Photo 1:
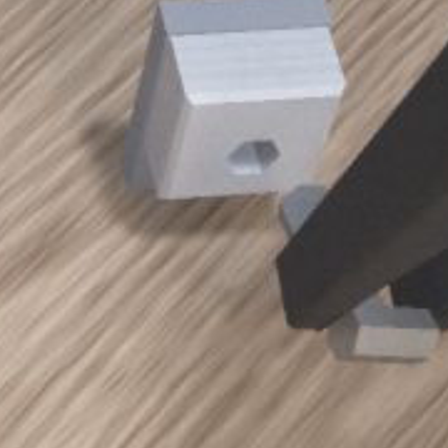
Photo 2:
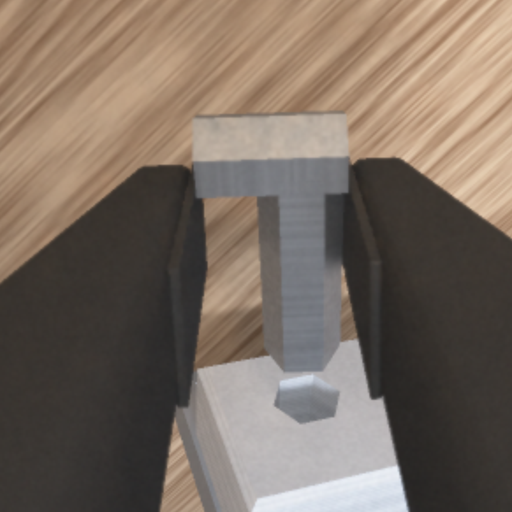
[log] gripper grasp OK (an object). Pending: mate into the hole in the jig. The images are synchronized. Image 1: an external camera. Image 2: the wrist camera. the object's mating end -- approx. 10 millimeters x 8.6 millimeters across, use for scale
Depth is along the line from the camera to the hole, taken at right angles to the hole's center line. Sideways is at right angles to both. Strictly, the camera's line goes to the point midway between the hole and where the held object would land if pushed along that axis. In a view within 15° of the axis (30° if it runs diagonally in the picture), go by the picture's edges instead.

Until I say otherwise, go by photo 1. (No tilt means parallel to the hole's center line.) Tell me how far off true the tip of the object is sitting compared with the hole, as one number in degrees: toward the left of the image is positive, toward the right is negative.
8°
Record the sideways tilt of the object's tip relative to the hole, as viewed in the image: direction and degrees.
Left, 8°
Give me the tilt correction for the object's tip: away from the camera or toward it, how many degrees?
Toward the camera, 2°
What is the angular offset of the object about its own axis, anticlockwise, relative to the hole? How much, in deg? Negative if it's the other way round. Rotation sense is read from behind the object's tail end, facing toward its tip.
-17
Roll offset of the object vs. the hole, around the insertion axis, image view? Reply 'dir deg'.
cw 17
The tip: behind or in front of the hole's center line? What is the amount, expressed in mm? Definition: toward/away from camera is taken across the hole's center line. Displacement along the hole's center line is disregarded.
In front, 4 mm
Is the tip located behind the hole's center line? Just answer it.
No
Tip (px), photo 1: (300, 200)
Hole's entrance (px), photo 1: (253, 157)
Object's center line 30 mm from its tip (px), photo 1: (361, 323)
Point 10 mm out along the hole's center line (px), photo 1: (264, 199)
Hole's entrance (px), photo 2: (307, 398)
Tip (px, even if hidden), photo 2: (302, 349)
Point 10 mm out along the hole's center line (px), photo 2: (312, 347)
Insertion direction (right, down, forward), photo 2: [-0.07, 0.85, 0.53]
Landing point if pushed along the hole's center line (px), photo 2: (294, 433)
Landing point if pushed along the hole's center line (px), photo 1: (281, 133)
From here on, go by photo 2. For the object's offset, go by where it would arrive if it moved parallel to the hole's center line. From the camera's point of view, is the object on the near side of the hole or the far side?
The near side.
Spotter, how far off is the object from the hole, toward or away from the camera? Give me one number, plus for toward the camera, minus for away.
+7 mm
